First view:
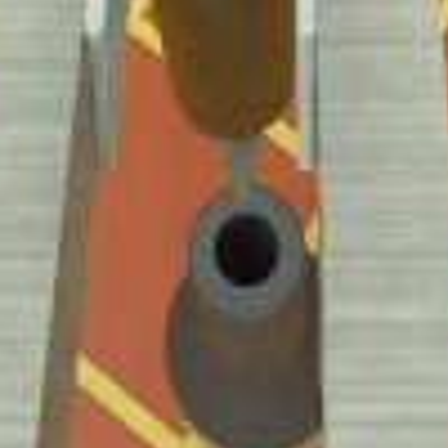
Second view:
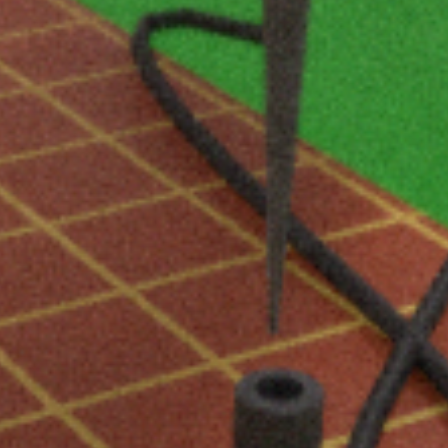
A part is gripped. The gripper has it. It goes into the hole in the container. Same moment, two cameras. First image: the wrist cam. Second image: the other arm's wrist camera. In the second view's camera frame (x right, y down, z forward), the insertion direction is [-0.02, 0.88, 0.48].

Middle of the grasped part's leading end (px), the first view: (246, 200)
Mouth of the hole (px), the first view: (246, 249)
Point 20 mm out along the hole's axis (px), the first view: (241, 204)
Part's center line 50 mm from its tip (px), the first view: (229, 41)
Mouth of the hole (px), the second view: (279, 388)
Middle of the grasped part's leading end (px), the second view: (273, 332)
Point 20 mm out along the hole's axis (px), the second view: (286, 229)
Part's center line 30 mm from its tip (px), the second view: (283, 79)
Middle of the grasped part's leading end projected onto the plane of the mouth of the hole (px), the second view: (270, 397)
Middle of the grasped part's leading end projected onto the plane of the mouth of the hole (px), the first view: (248, 218)
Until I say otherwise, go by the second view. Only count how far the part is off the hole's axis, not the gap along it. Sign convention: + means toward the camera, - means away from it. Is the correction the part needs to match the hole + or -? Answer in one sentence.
The correction is -.
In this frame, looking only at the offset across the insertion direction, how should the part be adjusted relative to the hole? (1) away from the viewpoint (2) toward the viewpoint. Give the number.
1
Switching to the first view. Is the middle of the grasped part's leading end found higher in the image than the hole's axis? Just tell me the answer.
Yes
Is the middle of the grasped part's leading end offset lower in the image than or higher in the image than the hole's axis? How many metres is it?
Higher, 0.0024 m
